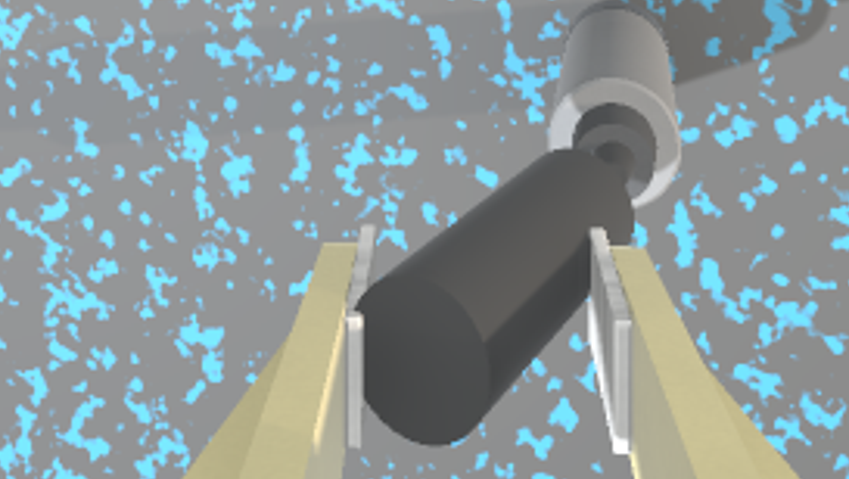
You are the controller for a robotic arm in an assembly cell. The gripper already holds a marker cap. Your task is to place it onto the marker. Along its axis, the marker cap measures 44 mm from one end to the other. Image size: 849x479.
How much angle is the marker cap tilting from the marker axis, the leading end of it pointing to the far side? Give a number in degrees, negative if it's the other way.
0
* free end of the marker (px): (613, 176)
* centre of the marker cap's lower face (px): (577, 209)
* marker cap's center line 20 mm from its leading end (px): (516, 266)
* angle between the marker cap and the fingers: 27°
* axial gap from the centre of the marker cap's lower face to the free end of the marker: 14.4 mm
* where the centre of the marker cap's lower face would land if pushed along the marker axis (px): (580, 169)
